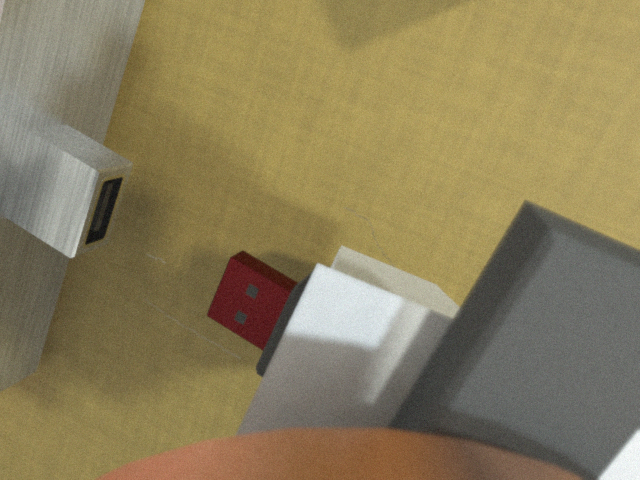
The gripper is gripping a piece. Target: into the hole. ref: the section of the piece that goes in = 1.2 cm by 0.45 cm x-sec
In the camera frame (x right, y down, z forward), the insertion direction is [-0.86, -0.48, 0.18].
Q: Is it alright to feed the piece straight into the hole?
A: Yes. It's lined up and straight, so slide it straight in.

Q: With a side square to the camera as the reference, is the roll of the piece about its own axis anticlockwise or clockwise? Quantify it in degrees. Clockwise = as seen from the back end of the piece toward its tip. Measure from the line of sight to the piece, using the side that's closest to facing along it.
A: anticlockwise, 30 degrees
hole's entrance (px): x=103, y=210
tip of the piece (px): x=223, y=282
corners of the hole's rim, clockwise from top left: x=103, y=181, x=123, y=176, x=104, y=238, x=84, y=245
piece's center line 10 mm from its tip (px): x=274, y=313
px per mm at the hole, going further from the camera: 2.9
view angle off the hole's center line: 61 degrees
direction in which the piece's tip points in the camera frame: [-0.85, -0.49, 0.18]
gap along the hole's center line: 25.1 mm
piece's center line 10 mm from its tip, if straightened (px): x=274, y=313
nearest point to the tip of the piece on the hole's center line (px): x=223, y=282
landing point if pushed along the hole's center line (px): x=104, y=210
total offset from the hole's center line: 0.3 mm
